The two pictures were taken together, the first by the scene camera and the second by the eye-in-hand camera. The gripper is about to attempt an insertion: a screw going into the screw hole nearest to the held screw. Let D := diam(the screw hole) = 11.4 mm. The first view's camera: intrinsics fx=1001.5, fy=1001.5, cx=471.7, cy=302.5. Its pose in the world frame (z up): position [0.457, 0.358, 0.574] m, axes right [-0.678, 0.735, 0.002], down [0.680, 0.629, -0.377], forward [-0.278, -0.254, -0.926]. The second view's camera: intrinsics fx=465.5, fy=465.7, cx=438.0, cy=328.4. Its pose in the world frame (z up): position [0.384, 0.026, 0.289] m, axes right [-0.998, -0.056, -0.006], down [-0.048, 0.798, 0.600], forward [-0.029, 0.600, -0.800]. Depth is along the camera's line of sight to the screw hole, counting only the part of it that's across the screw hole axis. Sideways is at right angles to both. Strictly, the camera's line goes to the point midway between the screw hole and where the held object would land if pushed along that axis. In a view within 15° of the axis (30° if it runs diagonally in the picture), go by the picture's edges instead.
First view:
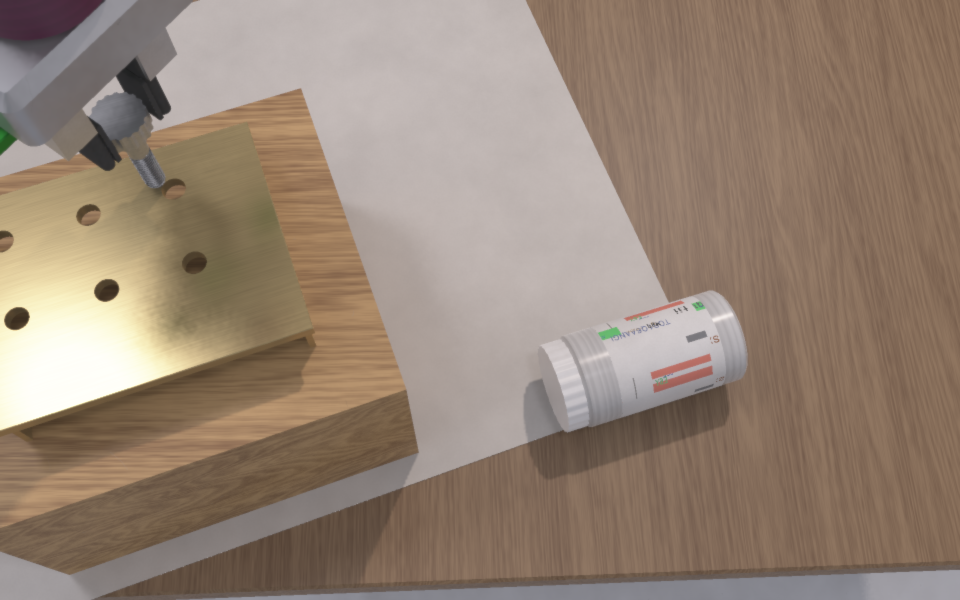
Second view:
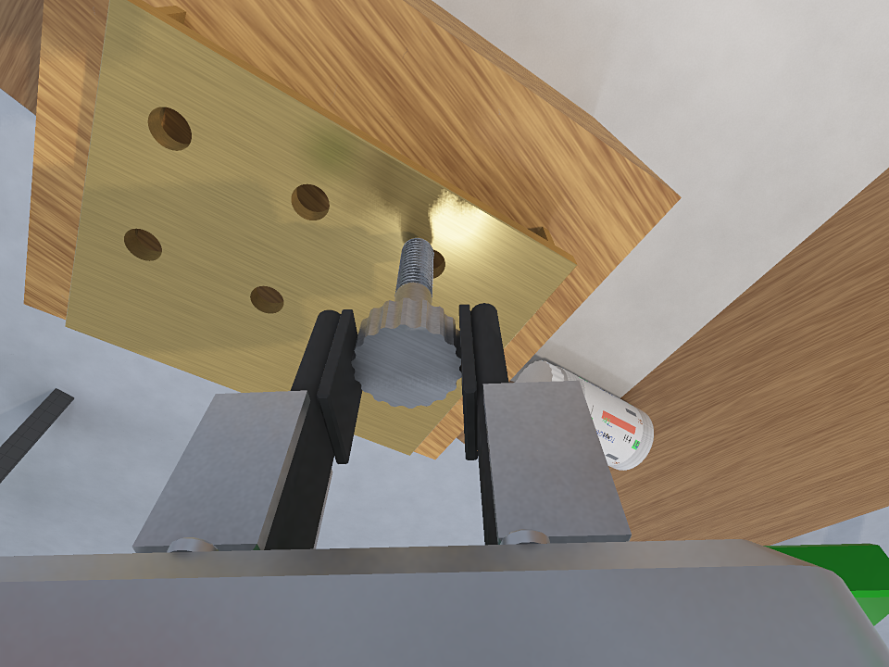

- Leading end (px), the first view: (155, 179)
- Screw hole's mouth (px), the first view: (173, 189)
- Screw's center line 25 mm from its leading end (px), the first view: (139, 152)
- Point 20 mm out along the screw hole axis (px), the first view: (161, 167)
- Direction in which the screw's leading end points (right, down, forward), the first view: [0.00, 0.38, 0.93]
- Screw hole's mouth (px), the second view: (428, 264)
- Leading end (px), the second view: (417, 251)
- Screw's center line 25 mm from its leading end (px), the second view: (413, 295)
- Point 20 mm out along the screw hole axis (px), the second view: (426, 297)
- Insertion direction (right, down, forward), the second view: [0.01, -0.60, 0.80]
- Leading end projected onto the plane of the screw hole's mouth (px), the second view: (418, 244)
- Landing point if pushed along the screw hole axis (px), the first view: (158, 184)
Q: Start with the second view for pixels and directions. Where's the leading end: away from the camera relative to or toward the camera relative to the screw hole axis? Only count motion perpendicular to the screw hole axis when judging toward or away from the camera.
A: Toward
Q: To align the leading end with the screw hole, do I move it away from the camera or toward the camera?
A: Away
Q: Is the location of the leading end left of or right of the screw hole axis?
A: Left
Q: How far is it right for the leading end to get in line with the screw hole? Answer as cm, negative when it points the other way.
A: 0.35
